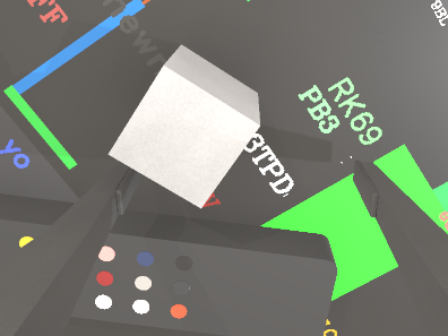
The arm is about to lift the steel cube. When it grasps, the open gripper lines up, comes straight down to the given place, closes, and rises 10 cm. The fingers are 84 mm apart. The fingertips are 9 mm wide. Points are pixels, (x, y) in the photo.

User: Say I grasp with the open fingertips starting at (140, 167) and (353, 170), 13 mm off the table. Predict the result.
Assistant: A finger catches its edge, and pushes it aside.
